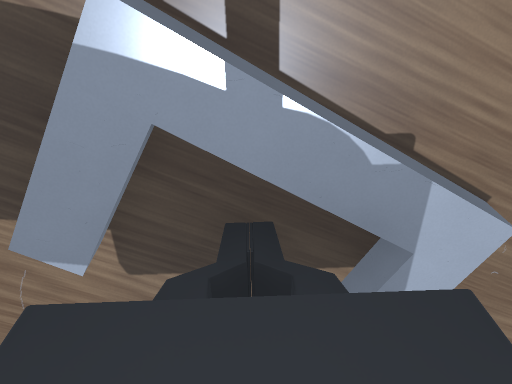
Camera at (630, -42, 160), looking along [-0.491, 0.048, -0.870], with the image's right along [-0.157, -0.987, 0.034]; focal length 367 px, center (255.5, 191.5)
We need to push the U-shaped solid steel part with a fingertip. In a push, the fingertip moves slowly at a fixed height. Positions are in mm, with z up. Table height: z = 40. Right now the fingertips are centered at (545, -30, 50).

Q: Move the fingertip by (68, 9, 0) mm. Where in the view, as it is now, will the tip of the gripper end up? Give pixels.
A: (179, 64)

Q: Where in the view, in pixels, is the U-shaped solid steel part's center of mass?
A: (281, 200)

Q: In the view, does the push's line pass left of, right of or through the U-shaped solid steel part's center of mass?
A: Left of it

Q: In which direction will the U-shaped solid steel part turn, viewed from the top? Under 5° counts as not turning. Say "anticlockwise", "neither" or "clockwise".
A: clockwise

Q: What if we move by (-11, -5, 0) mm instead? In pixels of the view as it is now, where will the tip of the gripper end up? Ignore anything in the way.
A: (268, 268)
